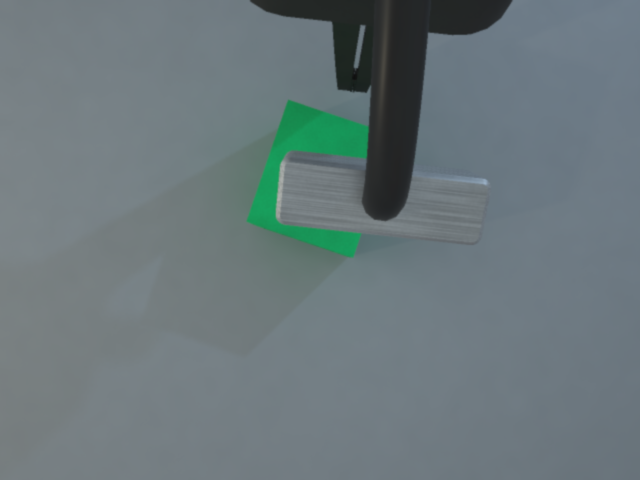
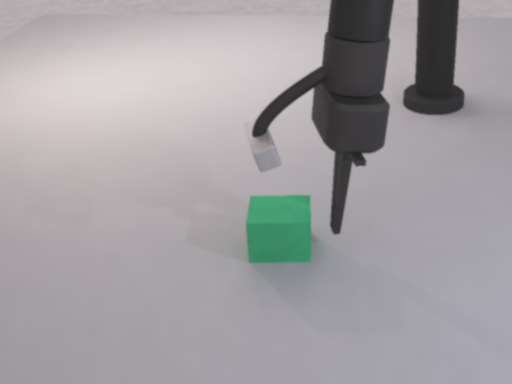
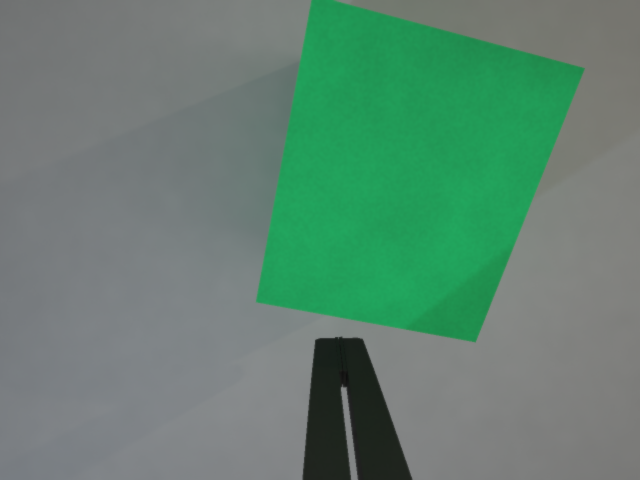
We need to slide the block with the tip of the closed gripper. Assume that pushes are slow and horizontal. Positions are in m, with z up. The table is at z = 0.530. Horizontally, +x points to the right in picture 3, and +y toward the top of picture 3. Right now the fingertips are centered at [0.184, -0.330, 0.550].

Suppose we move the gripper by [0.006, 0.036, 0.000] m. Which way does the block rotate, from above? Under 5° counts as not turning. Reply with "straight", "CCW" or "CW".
straight
